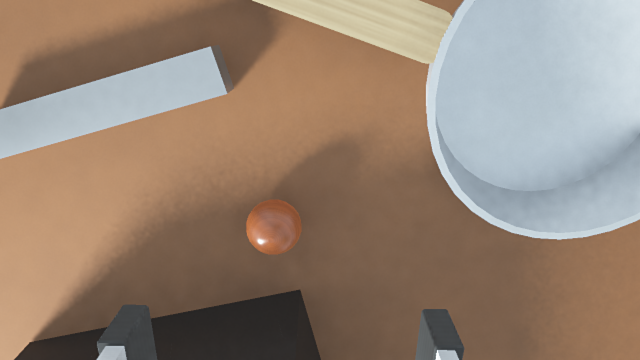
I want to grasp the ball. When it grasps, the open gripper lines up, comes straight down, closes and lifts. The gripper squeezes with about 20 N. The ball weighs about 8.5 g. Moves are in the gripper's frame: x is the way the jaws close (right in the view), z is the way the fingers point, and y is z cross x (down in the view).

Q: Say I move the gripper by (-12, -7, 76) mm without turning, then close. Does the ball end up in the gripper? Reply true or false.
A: false
